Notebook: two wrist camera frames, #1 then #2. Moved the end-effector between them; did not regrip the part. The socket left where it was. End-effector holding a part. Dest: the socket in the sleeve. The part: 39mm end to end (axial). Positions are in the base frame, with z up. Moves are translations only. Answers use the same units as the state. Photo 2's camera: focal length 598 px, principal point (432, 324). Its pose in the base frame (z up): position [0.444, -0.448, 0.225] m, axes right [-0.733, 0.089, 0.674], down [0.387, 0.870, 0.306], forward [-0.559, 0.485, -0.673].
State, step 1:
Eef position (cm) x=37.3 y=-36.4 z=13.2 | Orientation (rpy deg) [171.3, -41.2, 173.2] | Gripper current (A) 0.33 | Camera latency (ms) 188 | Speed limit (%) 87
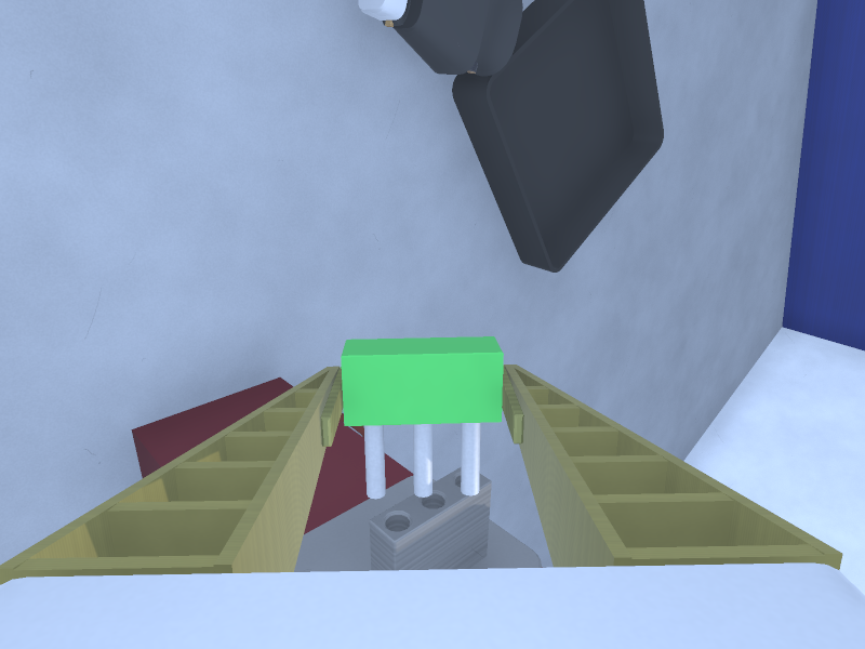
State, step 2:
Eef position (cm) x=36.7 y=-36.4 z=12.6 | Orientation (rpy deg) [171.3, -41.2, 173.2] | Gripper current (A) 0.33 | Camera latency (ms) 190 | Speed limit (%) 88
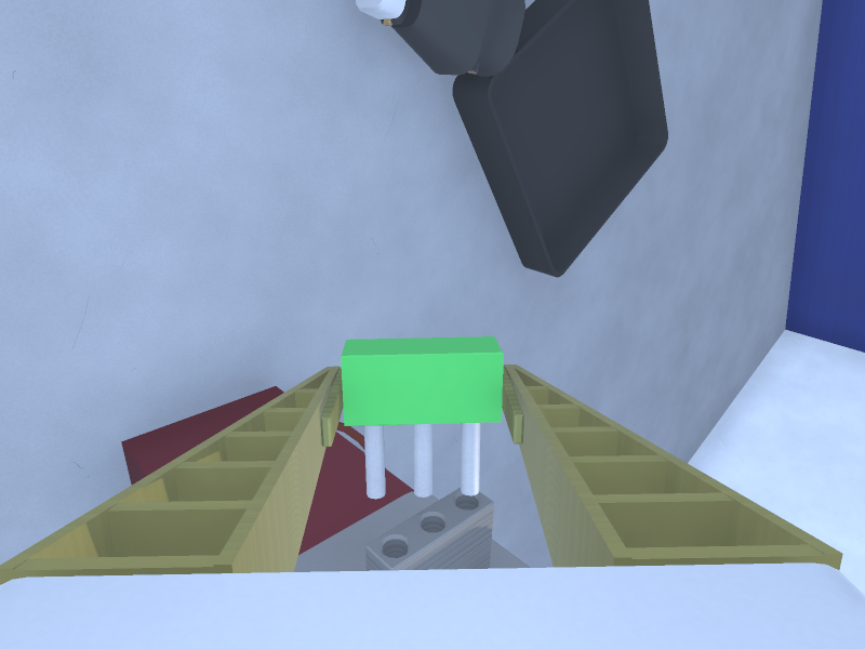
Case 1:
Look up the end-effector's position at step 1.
x=37.3 y=-36.4 z=13.2

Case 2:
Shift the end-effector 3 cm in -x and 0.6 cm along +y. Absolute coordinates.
x=33.7 y=-35.8 z=12.6

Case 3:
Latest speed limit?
88%
